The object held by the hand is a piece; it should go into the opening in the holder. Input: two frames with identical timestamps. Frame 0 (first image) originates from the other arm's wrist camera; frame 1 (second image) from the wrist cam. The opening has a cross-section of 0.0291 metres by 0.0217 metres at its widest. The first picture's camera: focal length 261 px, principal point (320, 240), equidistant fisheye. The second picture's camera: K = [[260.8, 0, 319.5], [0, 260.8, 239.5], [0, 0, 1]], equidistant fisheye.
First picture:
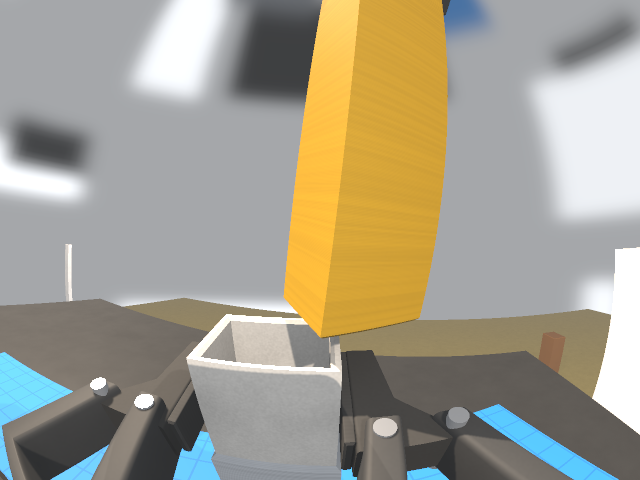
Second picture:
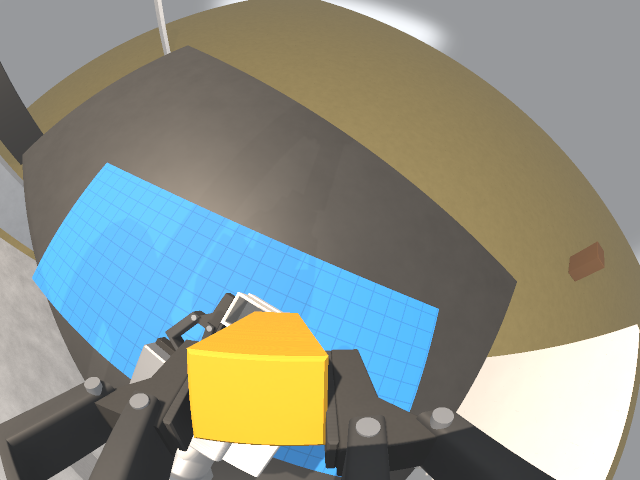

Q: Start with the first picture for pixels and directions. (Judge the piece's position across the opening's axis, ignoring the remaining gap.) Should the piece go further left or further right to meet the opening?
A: left
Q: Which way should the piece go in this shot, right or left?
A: It should go left.
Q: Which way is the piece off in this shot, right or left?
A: It's off to the right.
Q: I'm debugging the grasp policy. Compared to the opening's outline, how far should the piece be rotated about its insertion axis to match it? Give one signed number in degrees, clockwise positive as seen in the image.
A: 29°
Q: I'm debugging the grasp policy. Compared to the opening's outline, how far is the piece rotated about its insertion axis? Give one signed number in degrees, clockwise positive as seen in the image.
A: -29°
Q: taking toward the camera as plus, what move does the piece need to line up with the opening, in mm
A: +4.4 mm
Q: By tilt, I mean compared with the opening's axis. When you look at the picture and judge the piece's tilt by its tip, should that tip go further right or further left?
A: The tip should go further right.
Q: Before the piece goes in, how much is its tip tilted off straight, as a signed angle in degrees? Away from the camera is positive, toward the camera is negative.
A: +2°
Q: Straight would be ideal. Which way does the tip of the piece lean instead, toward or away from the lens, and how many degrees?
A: Away from the lens, 2°
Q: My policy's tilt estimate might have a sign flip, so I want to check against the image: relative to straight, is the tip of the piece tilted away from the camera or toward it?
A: The tip is tilted away from the camera.
